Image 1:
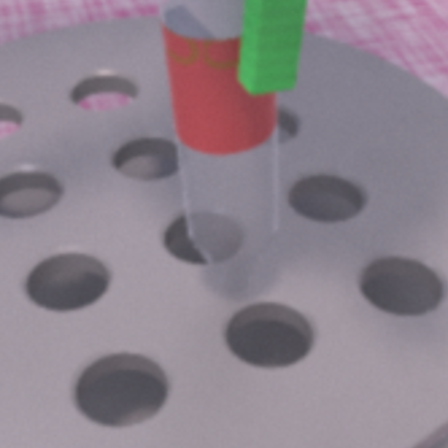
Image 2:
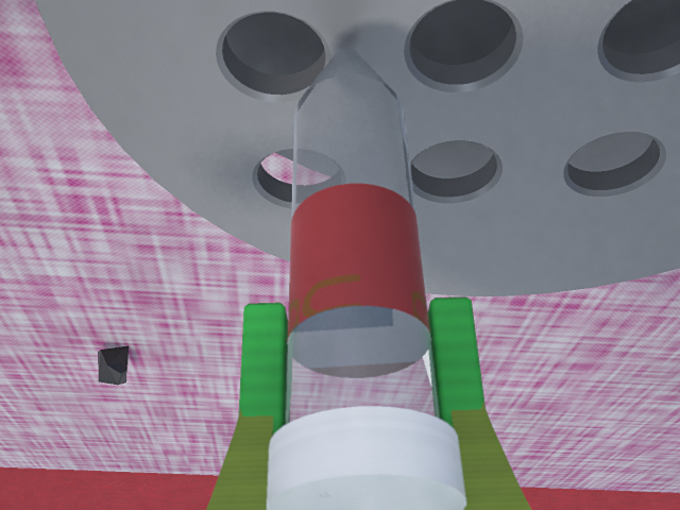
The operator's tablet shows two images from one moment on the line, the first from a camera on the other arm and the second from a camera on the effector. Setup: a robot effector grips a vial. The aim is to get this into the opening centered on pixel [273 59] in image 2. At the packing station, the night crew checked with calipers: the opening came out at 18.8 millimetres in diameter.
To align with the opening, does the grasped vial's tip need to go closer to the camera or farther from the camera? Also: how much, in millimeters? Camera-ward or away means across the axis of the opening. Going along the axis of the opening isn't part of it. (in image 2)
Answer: farther, 4 mm
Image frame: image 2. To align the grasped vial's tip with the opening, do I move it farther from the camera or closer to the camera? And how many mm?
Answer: farther, 4 mm
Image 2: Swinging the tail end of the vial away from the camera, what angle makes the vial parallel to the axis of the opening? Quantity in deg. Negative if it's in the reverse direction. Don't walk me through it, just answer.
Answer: +4
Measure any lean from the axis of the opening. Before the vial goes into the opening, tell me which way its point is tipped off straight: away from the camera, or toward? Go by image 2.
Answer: Away
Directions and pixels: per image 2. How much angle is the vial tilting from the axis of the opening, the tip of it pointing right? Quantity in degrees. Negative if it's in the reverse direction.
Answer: -2
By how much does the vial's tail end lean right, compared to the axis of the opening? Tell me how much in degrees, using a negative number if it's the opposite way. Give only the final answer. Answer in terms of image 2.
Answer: +2
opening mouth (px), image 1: [269, 330]
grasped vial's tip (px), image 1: [236, 284]
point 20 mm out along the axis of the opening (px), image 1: [275, 260]
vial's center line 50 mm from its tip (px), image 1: [221, 59]
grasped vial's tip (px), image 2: [346, 58]
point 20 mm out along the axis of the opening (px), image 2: [265, 141]
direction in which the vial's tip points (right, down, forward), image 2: [-0.02, -0.79, 0.61]
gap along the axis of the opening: 2 mm
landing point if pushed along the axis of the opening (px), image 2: [346, 49]
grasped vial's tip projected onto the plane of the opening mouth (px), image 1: [236, 292]
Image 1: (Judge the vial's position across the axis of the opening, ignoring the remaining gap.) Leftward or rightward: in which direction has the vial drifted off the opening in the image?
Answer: Leftward
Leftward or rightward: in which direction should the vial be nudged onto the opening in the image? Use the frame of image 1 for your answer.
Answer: Rightward
